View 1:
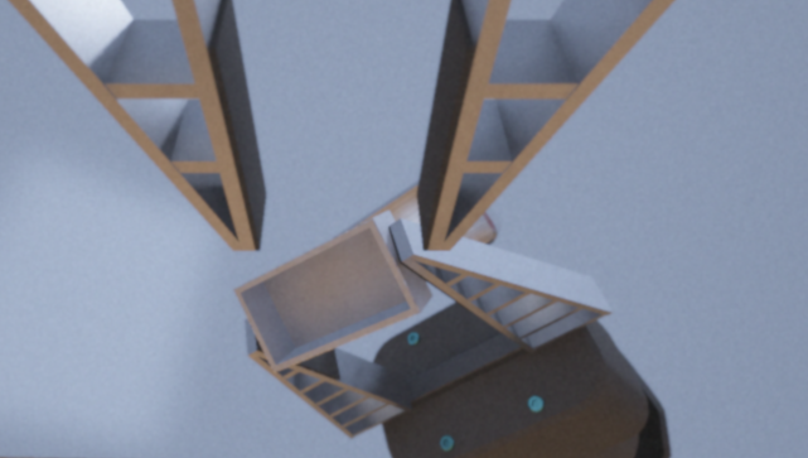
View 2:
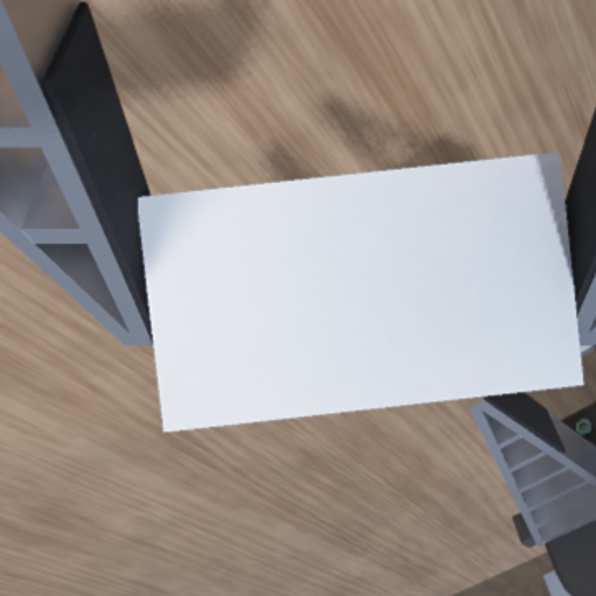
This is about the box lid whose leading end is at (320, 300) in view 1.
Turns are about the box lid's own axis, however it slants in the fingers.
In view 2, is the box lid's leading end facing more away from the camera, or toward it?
away

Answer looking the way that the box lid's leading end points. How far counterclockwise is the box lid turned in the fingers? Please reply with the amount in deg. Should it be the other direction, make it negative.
6

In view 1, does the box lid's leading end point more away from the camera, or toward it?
toward

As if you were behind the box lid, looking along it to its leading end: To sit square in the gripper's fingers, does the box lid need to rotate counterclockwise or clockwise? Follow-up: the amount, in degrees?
6° clockwise

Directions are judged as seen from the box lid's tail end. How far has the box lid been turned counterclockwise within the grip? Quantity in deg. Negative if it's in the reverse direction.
6
